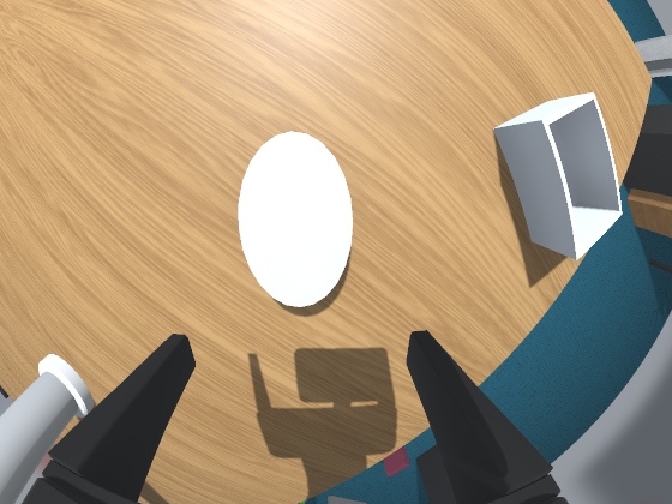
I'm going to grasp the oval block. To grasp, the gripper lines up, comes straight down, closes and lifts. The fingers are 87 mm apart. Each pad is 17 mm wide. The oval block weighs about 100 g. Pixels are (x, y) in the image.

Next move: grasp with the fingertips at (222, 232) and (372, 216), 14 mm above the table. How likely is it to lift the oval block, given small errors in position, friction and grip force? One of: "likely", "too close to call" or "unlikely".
likely
